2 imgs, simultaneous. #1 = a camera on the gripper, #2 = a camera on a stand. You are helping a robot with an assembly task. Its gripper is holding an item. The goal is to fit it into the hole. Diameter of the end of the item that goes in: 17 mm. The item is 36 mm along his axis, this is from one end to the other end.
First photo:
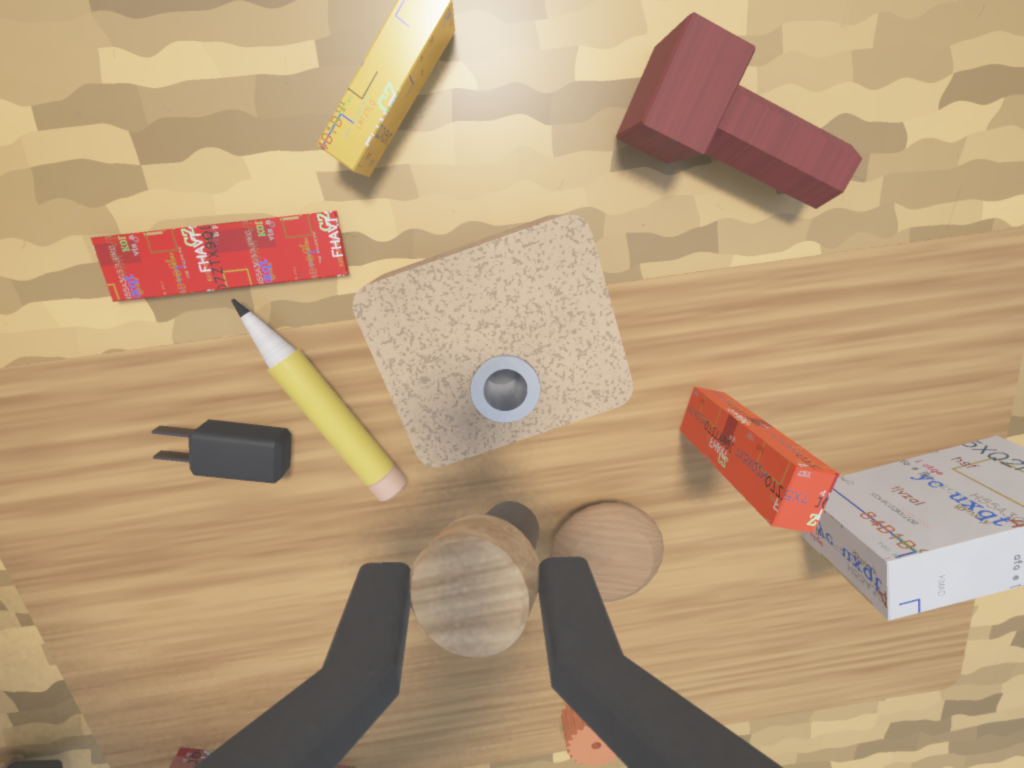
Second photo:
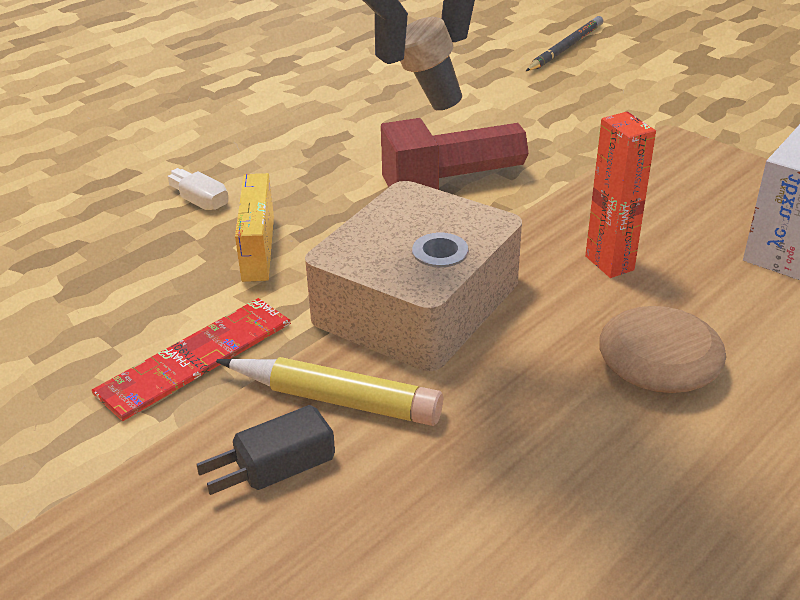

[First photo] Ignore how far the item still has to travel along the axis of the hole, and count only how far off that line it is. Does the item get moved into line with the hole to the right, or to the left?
right
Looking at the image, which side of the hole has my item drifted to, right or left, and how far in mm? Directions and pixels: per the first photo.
Left, 4.5 mm
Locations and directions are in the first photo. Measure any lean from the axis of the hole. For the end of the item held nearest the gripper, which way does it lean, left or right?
left
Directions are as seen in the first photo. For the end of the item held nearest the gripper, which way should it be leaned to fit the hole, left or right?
right
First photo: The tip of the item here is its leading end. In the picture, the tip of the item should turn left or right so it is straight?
left
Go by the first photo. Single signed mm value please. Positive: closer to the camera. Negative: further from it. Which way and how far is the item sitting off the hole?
-7.5
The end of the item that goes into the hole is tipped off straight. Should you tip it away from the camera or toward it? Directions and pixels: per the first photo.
toward
